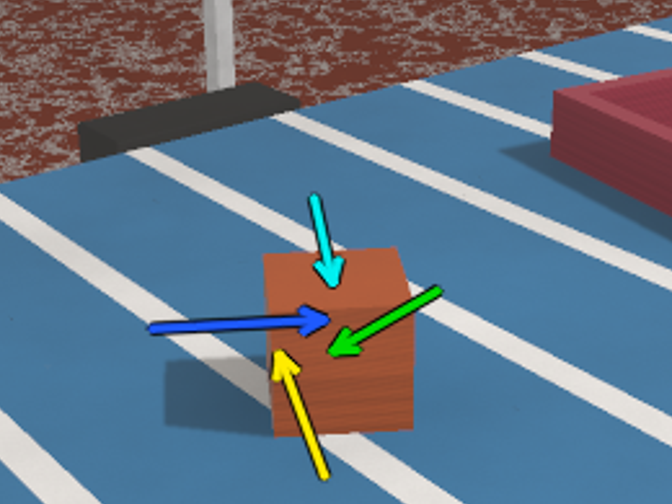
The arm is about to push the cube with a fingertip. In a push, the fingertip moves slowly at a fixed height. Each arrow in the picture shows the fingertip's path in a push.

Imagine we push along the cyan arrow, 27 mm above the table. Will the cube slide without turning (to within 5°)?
Yes

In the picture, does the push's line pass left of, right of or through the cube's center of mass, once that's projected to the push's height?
Through it

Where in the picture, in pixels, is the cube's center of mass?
(336, 340)

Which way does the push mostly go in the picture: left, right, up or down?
down

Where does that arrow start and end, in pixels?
From (314, 198) to (332, 282)
